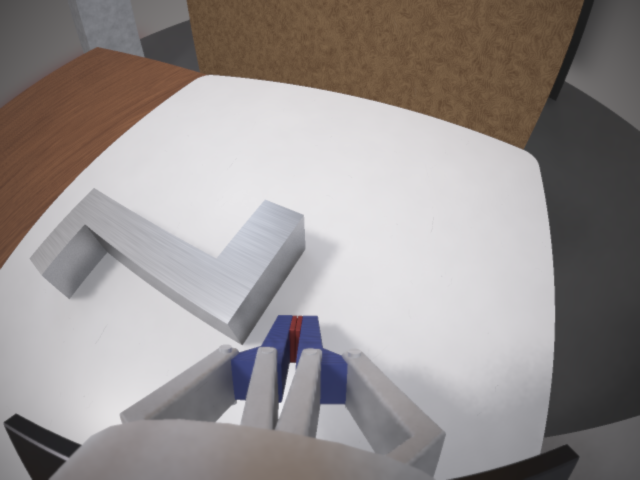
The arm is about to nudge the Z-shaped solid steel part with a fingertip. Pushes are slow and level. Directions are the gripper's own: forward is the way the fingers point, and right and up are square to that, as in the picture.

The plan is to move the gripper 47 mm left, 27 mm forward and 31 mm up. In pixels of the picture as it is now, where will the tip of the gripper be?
(221, 260)

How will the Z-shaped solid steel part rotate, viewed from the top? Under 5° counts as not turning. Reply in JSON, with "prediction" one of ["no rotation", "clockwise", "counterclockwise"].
{"prediction": "counterclockwise"}

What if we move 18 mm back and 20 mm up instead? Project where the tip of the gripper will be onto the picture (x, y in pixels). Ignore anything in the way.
(295, 303)

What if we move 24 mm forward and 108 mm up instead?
(302, 125)
